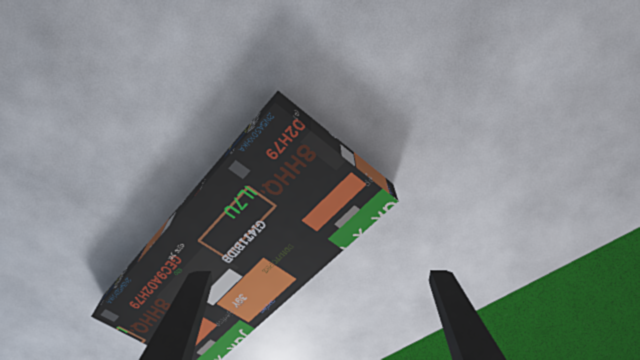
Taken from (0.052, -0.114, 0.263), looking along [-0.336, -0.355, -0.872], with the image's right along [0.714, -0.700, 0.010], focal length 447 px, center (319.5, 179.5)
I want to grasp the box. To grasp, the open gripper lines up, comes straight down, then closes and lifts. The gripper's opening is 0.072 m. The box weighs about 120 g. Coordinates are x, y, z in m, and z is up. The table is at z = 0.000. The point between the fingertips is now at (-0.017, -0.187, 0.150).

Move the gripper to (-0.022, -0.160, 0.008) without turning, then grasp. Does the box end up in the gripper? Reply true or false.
false

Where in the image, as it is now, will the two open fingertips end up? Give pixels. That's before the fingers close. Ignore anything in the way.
(219, 94) and (341, 94)

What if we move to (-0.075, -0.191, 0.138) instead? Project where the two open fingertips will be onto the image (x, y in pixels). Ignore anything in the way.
(135, 341) and (315, 340)

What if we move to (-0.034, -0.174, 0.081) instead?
(197, 180) and (351, 180)
